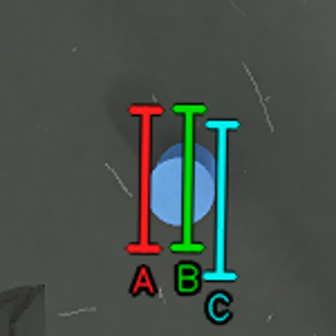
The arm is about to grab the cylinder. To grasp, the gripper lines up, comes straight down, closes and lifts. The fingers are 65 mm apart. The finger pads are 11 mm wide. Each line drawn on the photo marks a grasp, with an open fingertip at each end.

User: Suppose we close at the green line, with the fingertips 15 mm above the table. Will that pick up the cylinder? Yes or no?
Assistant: Yes
